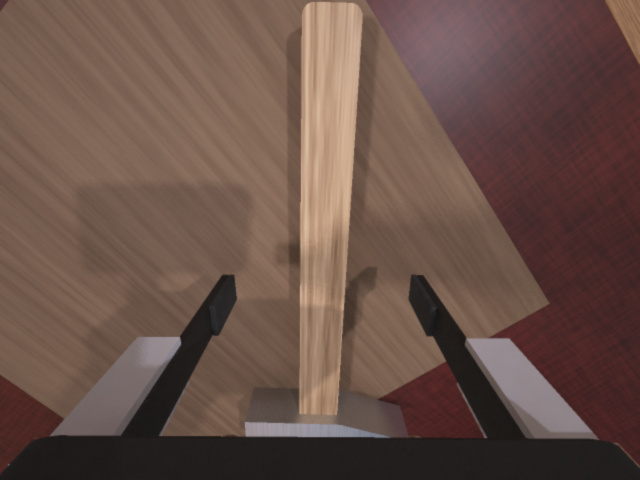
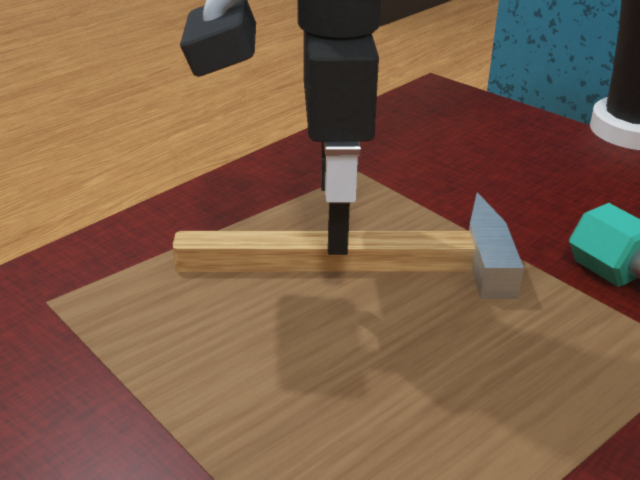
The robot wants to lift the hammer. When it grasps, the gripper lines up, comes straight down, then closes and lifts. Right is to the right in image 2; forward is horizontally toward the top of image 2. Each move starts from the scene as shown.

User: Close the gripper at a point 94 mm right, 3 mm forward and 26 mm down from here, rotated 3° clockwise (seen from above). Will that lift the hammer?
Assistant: Yes

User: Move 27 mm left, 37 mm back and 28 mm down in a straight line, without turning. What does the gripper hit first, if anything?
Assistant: The hammer

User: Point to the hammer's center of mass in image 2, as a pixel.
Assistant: [469, 250]

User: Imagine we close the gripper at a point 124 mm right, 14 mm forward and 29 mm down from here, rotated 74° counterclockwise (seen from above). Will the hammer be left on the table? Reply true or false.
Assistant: false
